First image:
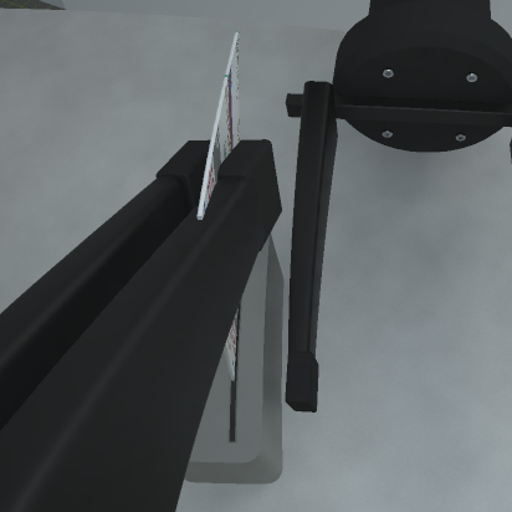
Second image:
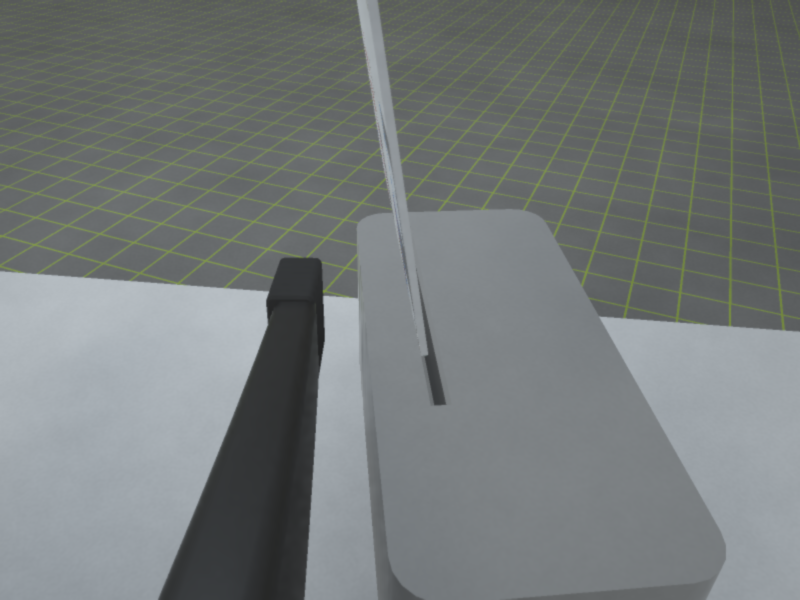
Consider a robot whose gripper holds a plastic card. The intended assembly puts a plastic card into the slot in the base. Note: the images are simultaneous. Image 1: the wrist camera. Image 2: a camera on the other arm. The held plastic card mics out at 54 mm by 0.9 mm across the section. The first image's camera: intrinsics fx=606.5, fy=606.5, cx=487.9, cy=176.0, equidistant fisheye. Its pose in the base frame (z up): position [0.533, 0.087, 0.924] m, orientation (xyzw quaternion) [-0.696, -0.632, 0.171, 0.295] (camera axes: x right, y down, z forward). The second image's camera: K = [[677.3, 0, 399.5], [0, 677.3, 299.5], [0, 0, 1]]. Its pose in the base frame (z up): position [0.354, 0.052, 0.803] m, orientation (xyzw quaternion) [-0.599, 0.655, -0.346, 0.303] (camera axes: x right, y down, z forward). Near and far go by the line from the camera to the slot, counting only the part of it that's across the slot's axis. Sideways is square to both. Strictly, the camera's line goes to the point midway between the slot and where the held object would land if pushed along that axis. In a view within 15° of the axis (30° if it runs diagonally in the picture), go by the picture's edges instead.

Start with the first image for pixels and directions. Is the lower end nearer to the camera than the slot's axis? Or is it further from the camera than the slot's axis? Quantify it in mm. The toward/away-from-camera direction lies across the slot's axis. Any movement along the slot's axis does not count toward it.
9.0 mm further
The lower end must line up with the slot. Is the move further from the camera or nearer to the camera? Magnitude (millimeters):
9.0 mm nearer
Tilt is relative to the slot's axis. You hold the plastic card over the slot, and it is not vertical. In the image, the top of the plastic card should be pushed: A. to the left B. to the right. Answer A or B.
A
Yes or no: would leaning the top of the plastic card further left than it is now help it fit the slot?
yes
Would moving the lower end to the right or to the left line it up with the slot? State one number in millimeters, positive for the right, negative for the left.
-10.9
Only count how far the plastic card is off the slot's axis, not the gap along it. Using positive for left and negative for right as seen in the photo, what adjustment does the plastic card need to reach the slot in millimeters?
+10.9 mm
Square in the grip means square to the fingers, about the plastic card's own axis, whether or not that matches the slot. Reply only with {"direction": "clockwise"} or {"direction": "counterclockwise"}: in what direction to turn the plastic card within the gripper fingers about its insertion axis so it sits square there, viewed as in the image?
{"direction": "clockwise"}
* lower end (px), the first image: [237, 301]
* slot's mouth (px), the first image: [234, 363]
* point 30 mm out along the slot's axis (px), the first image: [211, 326]
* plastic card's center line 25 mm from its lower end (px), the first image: [231, 261]
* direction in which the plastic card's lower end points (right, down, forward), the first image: [-0.28, 0.63, 0.73]
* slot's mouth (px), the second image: [418, 299]
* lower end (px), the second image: [401, 243]
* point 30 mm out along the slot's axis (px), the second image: [425, 148]
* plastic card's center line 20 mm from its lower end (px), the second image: [382, 118]
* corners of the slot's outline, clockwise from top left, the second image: [399, 229], [408, 228], [446, 399], [434, 400]
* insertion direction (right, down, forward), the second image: [-0.02, 0.82, 0.58]
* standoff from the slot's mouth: 20.3 mm
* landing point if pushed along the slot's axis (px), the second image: [399, 345]
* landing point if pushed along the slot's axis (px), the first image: [249, 328]
